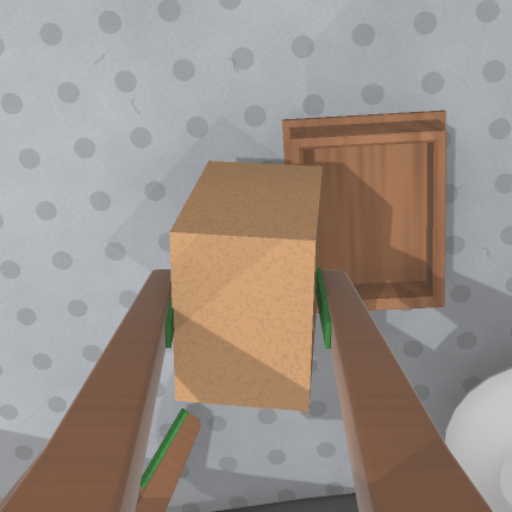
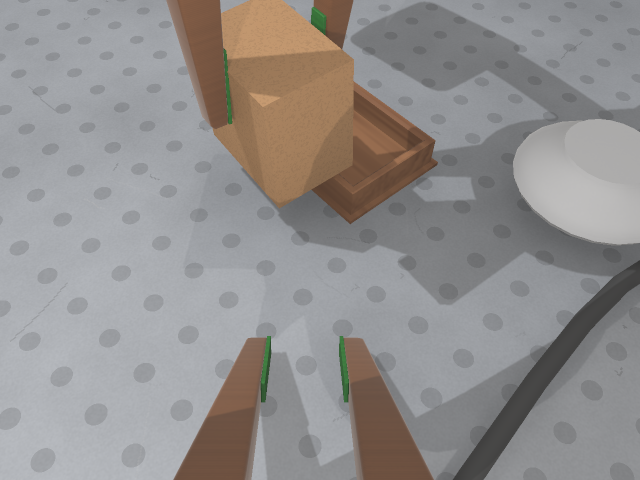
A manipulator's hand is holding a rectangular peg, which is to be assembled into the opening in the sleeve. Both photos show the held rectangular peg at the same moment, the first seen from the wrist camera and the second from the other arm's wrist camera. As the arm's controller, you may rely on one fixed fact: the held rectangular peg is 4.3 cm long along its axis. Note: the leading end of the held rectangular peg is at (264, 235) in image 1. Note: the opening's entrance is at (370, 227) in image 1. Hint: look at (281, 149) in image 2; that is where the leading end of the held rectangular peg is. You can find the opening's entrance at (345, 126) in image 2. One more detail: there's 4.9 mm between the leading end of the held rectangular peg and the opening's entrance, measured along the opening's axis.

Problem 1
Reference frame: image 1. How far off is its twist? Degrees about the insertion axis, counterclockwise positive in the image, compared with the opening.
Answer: -5
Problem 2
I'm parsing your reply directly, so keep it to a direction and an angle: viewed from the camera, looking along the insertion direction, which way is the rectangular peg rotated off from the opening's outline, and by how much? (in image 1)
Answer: clockwise 5°
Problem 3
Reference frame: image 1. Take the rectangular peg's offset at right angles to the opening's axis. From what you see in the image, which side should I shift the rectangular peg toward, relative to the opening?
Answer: The right
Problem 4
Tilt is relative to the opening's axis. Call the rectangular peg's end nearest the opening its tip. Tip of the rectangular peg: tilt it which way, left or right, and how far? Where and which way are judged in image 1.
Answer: 5° to the left
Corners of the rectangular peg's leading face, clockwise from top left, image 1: (208, 160), (322, 166), (316, 306), (210, 299)
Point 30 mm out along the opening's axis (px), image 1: (385, 281)
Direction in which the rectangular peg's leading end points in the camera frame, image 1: [0.11, -0.32, 0.94]
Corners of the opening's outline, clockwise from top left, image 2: (270, 113), (338, 77), (423, 138), (353, 183)
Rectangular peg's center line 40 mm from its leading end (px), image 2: (268, 51)
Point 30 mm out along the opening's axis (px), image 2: (350, 55)
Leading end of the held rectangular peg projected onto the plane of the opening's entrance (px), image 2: (282, 159)
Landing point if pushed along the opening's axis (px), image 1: (264, 228)
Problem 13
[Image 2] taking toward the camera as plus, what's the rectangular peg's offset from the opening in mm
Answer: +17.8 mm
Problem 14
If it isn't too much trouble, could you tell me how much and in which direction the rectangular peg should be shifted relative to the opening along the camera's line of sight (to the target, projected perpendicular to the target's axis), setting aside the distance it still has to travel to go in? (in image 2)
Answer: 17.8 mm away from the camera
